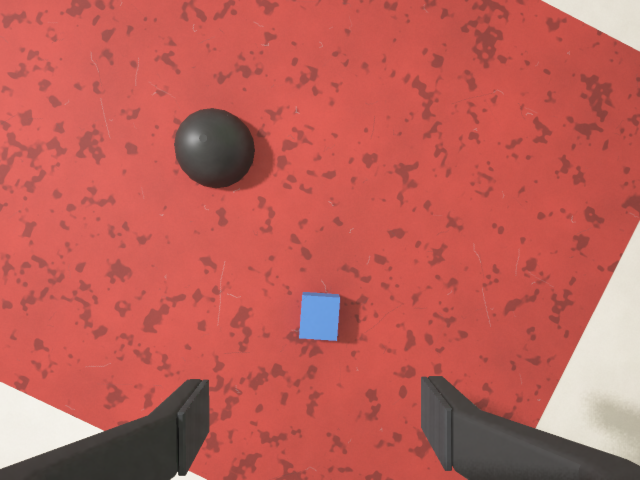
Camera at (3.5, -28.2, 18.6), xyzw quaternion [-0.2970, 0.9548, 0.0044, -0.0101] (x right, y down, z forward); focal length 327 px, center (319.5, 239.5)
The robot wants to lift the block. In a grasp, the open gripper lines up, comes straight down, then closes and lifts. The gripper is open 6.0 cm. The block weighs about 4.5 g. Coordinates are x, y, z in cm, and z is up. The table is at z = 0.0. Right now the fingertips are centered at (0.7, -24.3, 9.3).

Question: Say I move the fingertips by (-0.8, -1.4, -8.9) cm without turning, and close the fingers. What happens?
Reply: It's held firmly, and lifts cleanly.

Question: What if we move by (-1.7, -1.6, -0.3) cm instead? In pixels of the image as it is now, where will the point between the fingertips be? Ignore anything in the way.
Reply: (395, 384)

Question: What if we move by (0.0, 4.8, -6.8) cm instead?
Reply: (260, 411)
